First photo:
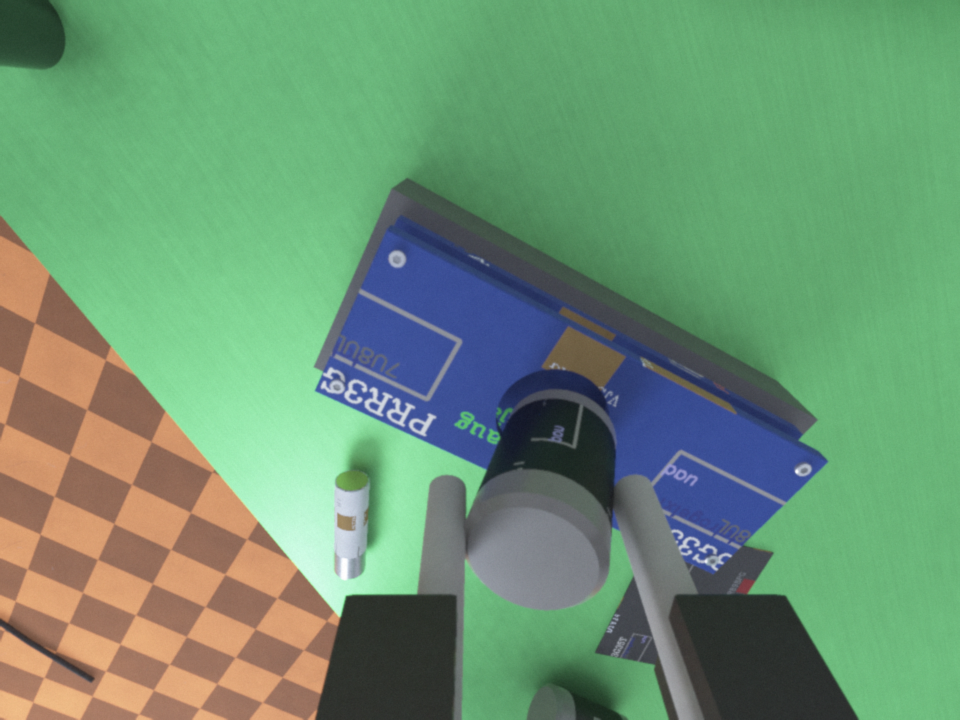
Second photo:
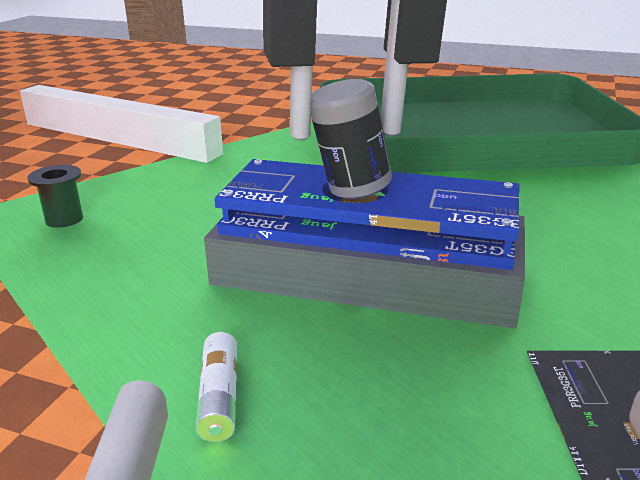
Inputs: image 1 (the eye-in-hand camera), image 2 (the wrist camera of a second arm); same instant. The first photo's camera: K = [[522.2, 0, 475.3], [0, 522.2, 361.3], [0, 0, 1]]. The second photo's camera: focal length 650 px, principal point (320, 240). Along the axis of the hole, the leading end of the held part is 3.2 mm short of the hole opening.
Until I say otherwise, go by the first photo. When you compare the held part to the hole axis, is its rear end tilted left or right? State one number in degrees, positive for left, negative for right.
12.5
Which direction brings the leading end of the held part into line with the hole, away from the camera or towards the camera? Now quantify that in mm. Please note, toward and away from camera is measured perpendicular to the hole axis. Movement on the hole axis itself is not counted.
Towards, 3 mm
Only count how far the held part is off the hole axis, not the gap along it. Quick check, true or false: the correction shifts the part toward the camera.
True
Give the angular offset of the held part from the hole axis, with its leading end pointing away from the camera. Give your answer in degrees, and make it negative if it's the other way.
3.5
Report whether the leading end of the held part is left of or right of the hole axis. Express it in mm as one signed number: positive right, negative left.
2
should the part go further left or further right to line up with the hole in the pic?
further left
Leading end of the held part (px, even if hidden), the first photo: (560, 434)
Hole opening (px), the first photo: (552, 419)
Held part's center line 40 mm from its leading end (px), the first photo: (538, 529)
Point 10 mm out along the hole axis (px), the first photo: (555, 438)
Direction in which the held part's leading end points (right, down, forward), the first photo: [0.26, -0.40, 0.88]
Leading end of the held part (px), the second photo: (361, 185)
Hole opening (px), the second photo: (355, 189)
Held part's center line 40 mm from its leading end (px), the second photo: (344, 109)
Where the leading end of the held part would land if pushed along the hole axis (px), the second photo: (361, 191)
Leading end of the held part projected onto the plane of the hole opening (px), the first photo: (559, 428)
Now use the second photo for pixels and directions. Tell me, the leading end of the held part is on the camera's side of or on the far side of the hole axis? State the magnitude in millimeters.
Camera's side, 2 mm
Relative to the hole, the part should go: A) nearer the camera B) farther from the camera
B
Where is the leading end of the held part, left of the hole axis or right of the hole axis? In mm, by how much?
Right, 3 mm
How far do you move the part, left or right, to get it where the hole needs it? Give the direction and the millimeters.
3 mm left
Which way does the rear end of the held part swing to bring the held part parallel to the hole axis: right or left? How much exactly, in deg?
Right, 12.6°
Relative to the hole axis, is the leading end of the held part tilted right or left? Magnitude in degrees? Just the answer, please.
Right, 12.6°
